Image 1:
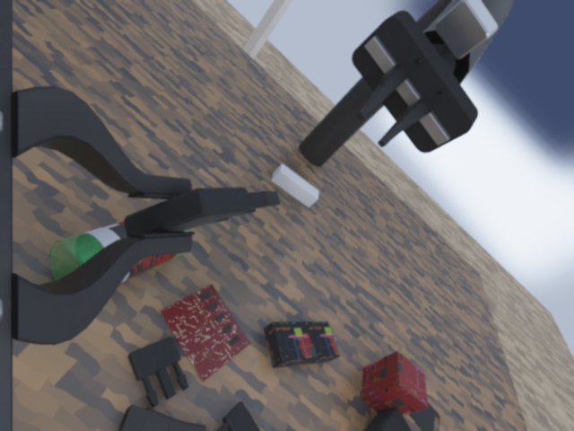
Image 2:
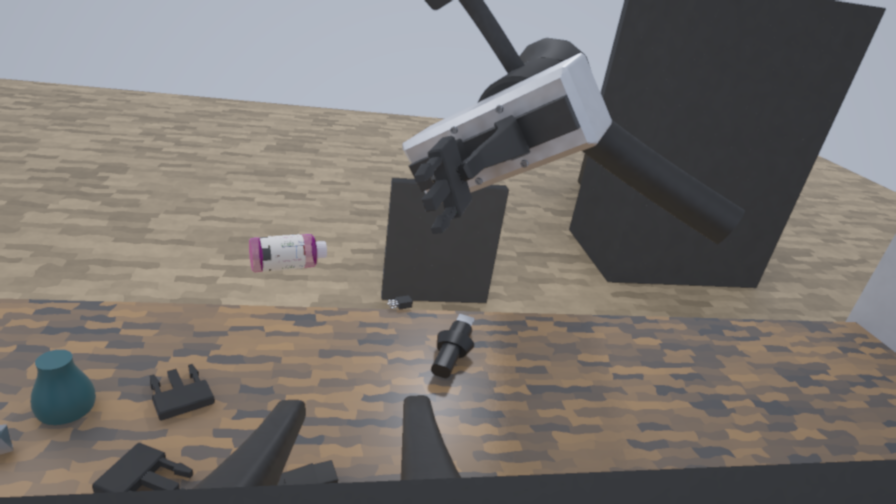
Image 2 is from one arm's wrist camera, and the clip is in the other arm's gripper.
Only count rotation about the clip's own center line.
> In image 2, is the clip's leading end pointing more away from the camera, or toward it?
Toward
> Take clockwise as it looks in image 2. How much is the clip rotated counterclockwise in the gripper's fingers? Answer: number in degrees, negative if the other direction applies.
-13.2
